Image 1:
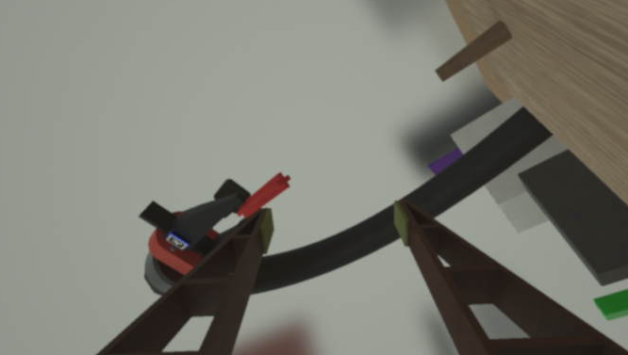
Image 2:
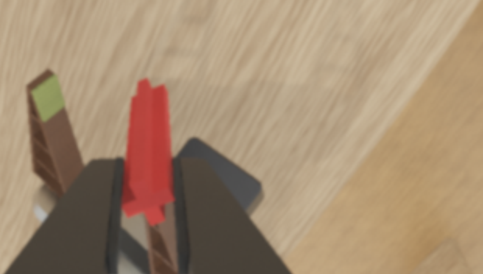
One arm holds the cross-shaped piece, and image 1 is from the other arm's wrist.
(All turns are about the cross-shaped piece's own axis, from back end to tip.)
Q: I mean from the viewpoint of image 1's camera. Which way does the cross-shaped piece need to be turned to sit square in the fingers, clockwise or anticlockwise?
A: Anticlockwise
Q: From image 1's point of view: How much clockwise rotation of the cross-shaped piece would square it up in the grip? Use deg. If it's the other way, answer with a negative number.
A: -24
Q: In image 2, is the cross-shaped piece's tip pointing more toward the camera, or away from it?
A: Away
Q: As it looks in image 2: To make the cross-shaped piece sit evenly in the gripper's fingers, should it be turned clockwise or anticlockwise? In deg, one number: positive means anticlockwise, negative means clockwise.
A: -24
